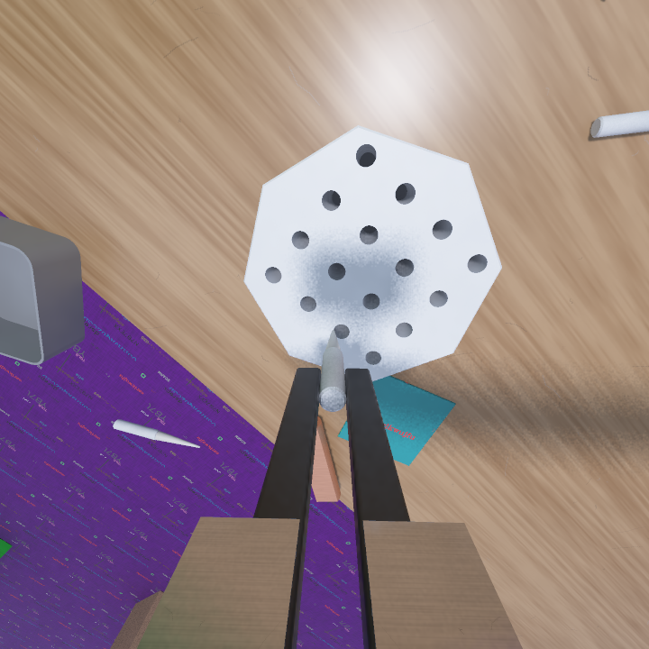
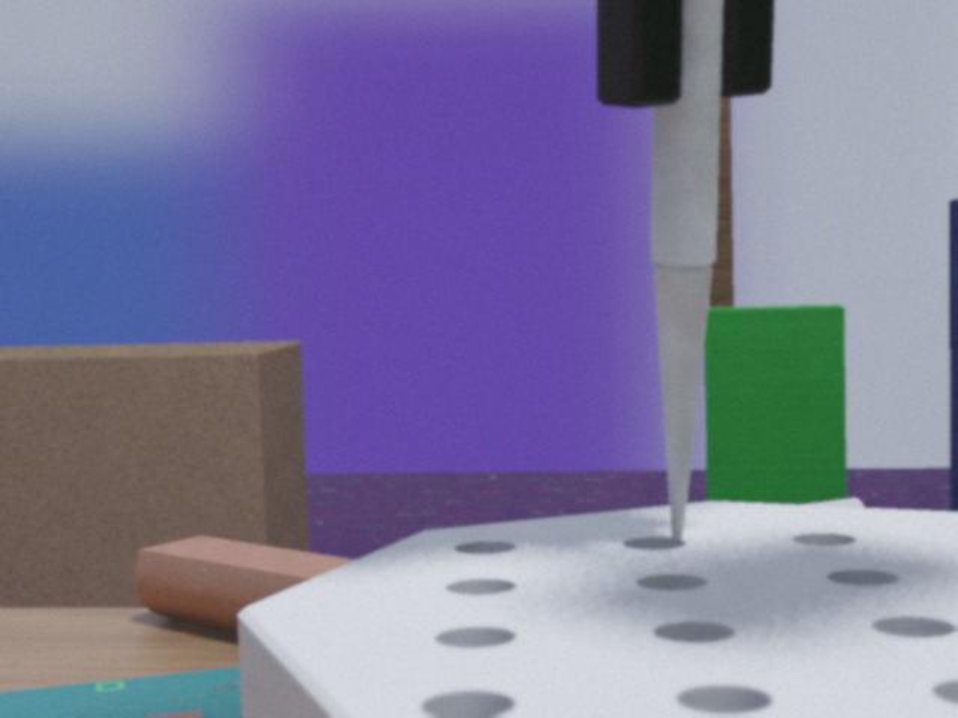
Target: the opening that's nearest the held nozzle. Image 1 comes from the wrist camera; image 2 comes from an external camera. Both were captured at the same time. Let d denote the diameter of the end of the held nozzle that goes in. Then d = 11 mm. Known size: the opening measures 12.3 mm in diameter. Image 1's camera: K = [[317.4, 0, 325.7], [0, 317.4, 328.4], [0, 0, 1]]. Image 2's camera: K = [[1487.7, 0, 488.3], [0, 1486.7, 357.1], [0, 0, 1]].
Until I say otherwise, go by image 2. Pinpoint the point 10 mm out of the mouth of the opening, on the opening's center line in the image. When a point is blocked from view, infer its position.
(653, 492)
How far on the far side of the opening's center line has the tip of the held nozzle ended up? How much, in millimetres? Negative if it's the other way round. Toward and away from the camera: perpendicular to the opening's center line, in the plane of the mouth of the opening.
+4
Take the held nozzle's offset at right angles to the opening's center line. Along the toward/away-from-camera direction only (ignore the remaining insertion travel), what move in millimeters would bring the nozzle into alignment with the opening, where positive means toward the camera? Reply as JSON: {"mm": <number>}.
{"mm": 4}
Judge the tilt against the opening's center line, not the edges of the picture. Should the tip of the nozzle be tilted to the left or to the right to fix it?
The tip should be tilted to the right.
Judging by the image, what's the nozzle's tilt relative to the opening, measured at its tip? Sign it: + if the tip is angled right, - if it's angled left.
-2°
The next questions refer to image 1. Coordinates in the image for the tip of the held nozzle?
(333, 331)
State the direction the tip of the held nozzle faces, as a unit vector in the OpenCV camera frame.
[0.02, -0.26, 0.96]
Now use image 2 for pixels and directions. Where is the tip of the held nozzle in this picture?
(677, 537)
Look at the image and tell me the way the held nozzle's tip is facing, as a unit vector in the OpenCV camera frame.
[0.01, 0.96, 0.27]
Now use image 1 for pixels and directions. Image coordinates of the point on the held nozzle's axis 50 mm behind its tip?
(333, 353)
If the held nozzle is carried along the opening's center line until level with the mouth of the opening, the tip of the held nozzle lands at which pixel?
(333, 331)
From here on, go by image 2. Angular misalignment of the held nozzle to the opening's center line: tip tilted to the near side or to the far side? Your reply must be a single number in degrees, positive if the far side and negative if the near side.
+11
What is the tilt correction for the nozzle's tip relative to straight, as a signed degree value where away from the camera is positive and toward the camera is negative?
-11°
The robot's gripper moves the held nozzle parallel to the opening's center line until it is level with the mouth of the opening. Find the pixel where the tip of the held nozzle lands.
(677, 538)
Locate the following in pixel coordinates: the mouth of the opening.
(654, 543)
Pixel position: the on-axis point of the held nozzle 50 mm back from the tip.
(682, 289)
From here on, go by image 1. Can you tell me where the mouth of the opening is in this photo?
(341, 331)
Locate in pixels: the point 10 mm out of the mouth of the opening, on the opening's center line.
(340, 337)
